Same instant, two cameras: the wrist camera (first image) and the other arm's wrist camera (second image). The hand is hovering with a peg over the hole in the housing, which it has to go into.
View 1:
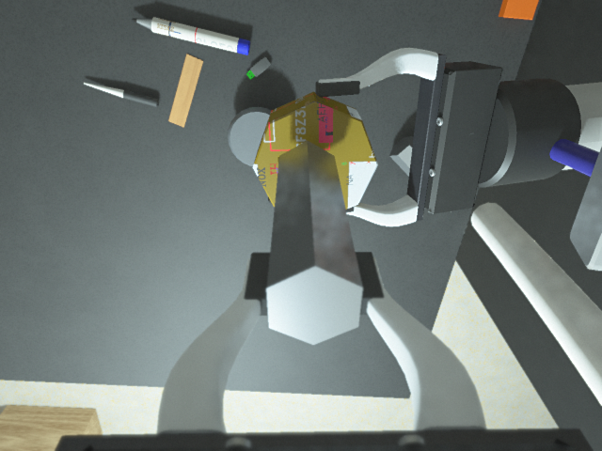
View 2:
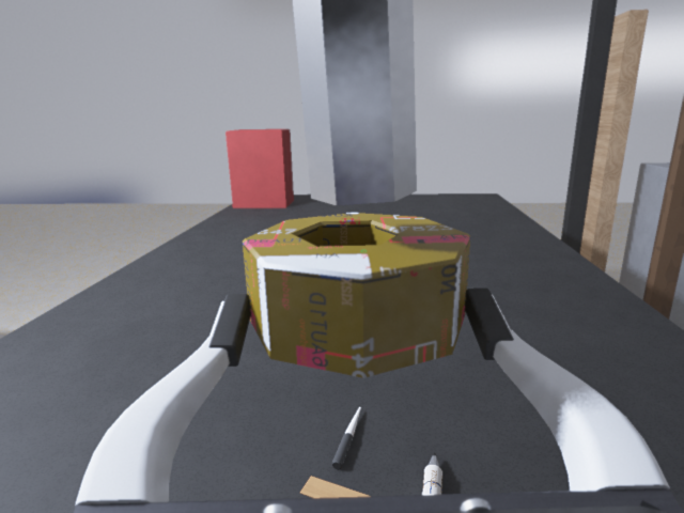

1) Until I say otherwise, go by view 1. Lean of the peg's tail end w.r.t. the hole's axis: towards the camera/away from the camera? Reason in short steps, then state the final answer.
If it were straight, the peg would be seen about 21° from end-on
It's seen about 24° from end-on
Its tail end leans 24 - 21 = 3° away from the camera, so its leading end points towards the camera
Answer: away
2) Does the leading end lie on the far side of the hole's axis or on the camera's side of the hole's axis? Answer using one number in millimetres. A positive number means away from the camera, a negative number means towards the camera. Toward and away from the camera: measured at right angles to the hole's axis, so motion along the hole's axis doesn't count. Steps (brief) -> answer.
View 1: leading end at (306, 170), hole at (306, 171)
View 2: leading end at (363, 194), hole at (347, 232)
Let g be the gap along the axis, d the offset away from view 1's camera, and s the offset to the right in view 1
s ≈ 0.2 mm
In view 1 it looks -0.6 mm out along the axis: 0.37 g + 0.93 d = -0.6
In view 2 it looks 12.0 mm out along the axis: 0.97 g - 0.01 d - 0.25 s = 12.0
Solving: g = 12.4 mm, d = -5.6 mm
Answer: -5.6
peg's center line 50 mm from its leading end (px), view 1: (309, 216)
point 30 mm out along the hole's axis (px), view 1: (307, 192)
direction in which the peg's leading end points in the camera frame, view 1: [-0.02, -0.53, 0.85]
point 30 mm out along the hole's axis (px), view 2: (345, 138)
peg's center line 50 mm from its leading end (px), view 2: (354, 22)
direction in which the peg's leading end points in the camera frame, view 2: [0.07, 0.95, 0.31]
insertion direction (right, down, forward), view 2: [0.02, 0.95, 0.30]
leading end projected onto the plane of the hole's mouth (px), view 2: (364, 231)
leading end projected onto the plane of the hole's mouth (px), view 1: (306, 162)
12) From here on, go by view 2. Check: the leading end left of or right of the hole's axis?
right
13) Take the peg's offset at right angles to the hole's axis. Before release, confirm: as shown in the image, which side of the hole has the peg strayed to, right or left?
Right
